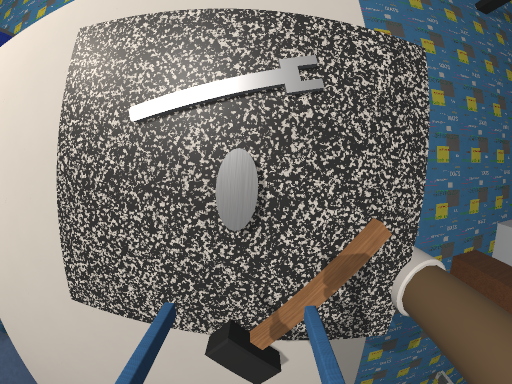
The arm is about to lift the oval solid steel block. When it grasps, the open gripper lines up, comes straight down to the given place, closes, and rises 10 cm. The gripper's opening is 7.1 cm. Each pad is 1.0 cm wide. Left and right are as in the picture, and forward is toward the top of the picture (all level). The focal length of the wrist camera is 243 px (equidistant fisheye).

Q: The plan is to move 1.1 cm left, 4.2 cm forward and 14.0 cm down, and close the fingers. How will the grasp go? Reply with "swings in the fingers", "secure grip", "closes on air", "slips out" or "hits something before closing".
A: secure grip
